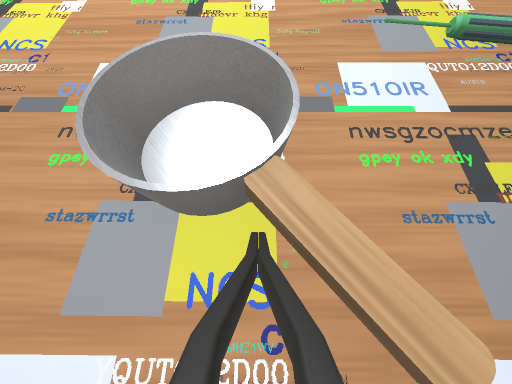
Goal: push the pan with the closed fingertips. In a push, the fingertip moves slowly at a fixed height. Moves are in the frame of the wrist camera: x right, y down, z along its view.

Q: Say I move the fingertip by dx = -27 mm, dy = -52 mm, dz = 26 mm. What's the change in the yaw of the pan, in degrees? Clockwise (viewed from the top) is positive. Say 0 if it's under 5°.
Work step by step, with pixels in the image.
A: The push goes from (258, 242) to (218, 159).
In the image, it goes mostly up.
The center of mass is at (210, 140). Projected to the push's height, it's at (213, 151).
The push's line passes through the center of mass.
Pushing up, through the center of mass, slides it with almost no turn.
Answer: 0
